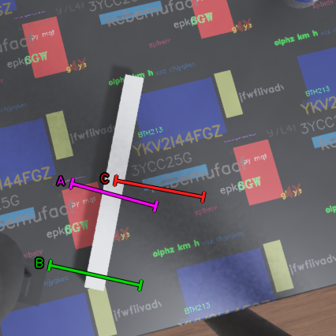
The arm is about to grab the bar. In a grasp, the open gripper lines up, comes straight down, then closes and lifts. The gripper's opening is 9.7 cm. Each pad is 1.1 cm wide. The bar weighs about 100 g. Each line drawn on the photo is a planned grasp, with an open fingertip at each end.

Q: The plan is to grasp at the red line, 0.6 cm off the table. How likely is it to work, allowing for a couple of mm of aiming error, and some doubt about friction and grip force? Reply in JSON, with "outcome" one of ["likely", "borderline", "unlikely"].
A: {"outcome": "unlikely"}
